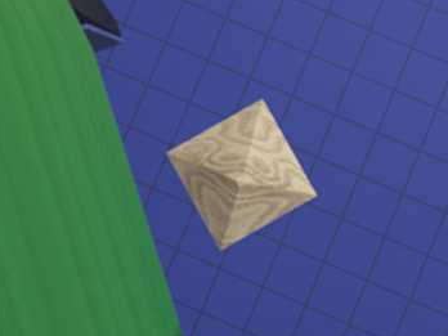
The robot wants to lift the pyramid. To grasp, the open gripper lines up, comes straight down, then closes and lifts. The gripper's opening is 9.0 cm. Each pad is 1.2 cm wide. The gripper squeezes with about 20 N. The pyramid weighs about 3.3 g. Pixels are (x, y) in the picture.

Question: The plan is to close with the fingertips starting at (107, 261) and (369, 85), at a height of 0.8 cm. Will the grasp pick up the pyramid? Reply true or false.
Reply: false
